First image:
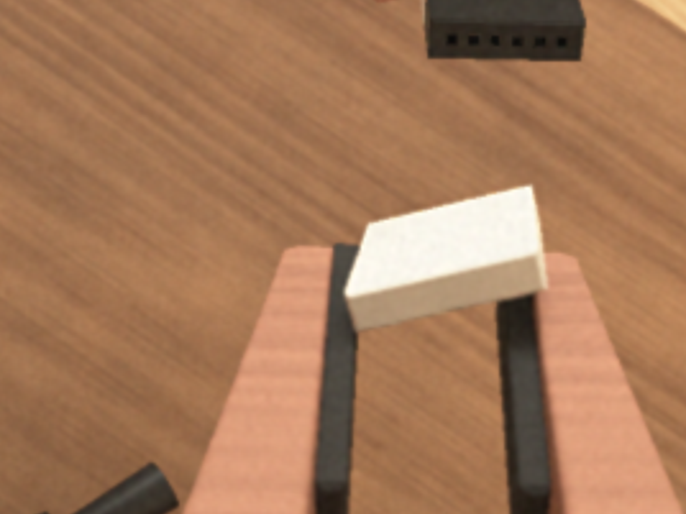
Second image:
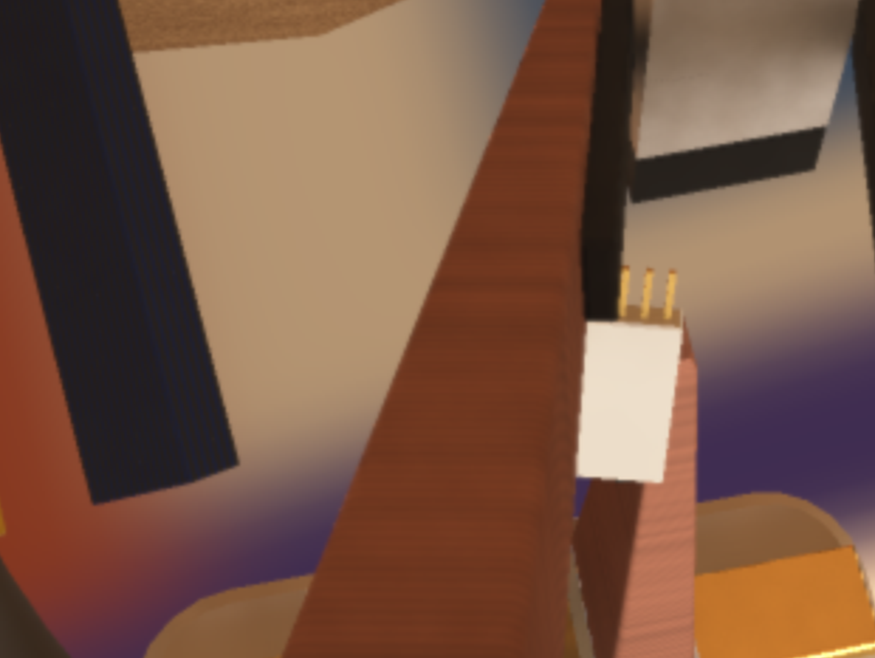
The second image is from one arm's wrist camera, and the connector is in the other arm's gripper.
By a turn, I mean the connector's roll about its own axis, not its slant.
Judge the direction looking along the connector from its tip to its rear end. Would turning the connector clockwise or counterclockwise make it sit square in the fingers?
counterclockwise

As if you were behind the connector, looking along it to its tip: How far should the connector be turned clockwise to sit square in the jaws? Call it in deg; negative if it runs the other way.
+16

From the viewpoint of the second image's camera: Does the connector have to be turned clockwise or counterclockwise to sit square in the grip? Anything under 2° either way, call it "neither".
counterclockwise

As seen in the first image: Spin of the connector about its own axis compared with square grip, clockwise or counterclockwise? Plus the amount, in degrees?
16° counterclockwise

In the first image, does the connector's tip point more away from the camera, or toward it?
away
